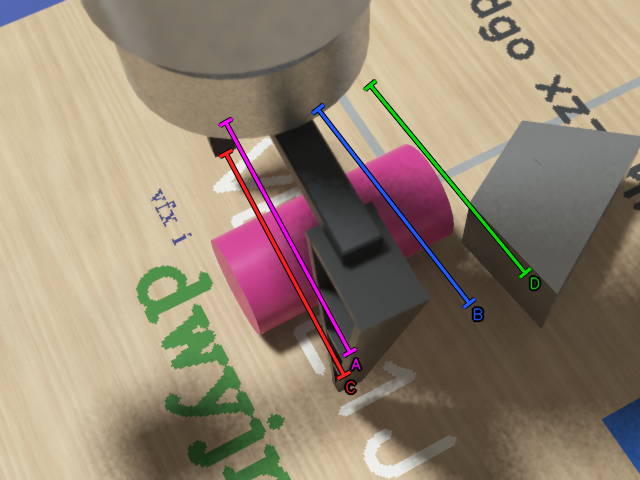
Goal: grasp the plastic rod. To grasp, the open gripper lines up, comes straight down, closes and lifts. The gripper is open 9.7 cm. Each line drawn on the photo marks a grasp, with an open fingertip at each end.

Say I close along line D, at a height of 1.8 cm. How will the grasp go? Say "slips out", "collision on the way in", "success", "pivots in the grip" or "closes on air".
collision on the way in
